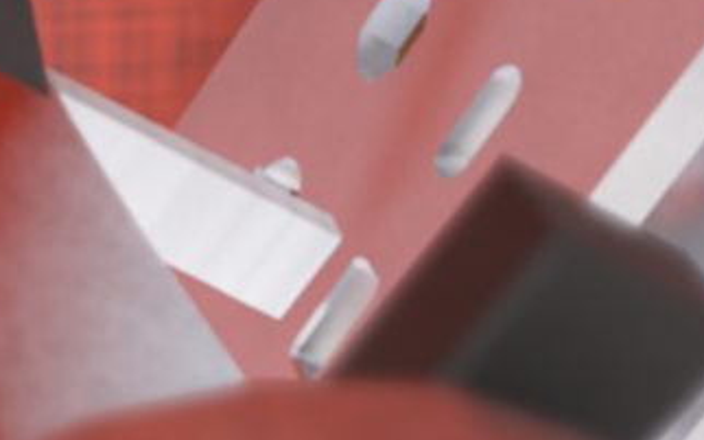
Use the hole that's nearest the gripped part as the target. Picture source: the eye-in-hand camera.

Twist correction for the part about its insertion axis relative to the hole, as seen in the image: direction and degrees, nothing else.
counterclockwise 4°
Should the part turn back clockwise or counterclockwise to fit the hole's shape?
counterclockwise
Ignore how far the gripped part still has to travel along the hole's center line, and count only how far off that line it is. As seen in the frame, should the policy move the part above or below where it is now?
Below
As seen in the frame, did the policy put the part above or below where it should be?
Above
